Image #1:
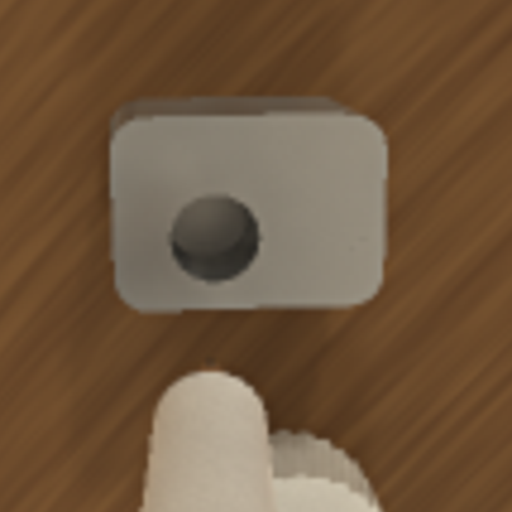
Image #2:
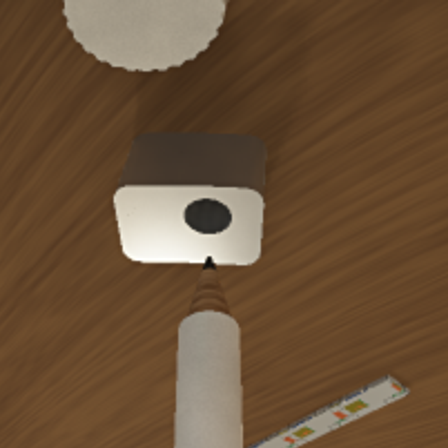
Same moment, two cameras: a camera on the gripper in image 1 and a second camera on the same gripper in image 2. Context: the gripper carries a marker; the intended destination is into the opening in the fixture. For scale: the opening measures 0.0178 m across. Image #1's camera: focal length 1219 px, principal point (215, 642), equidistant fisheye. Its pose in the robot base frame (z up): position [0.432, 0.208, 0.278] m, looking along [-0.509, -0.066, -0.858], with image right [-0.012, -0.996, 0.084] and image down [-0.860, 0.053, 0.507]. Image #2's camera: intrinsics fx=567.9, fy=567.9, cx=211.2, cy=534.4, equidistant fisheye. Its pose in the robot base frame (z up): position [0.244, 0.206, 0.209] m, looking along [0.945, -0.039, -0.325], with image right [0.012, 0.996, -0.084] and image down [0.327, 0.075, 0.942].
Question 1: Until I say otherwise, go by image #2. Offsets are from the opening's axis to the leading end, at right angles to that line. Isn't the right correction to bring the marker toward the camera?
No

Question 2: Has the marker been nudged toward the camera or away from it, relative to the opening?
Toward it

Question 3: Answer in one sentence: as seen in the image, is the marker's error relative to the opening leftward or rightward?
Its error is rightward.

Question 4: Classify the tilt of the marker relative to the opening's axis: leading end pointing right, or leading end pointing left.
left
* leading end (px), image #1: (210, 365)
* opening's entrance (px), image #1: (215, 238)
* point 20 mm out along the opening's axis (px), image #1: (224, 261)
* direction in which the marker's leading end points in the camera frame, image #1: [0.00, -0.50, 0.86]
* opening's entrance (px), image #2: (207, 216)
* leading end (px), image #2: (209, 257)
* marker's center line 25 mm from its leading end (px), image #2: (209, 317)
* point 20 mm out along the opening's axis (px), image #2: (202, 251)
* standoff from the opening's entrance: 38 mm
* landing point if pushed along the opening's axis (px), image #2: (218, 187)
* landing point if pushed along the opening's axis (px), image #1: (195, 308)
